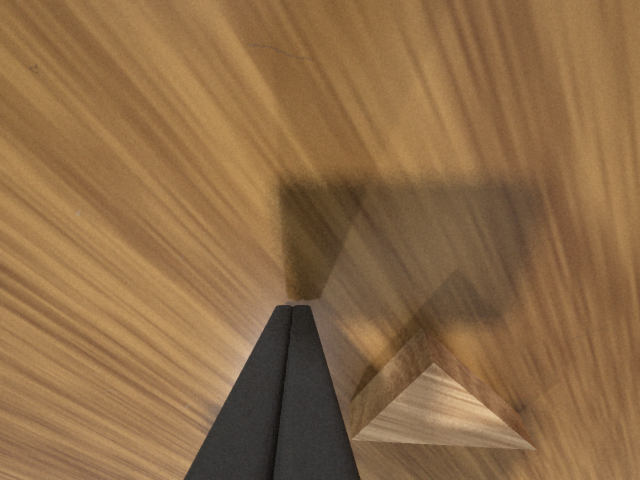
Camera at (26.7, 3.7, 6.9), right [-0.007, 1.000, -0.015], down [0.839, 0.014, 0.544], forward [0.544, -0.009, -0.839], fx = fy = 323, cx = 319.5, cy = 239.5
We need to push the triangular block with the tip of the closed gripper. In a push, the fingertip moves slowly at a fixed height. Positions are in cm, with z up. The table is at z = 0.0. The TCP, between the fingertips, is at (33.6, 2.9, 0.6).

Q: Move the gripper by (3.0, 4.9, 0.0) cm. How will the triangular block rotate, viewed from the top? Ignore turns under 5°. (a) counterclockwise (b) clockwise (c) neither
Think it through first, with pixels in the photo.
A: The push goes from (295, 322) to (445, 389).
In the photo, it goes mostly right.
The center of mass is at (436, 402).
The push's line passes above the center of mass.
Pushing right, above the center of mass, turns it clockwise.
Answer: b

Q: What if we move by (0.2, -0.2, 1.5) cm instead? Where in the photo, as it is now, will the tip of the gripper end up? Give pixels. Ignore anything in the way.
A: (281, 373)

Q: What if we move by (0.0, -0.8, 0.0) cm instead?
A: (266, 322)

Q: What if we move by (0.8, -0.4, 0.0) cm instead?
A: (281, 340)

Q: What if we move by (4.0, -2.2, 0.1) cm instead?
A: (234, 406)

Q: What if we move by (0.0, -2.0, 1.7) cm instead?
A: (203, 375)

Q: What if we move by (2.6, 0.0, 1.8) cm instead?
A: (293, 436)
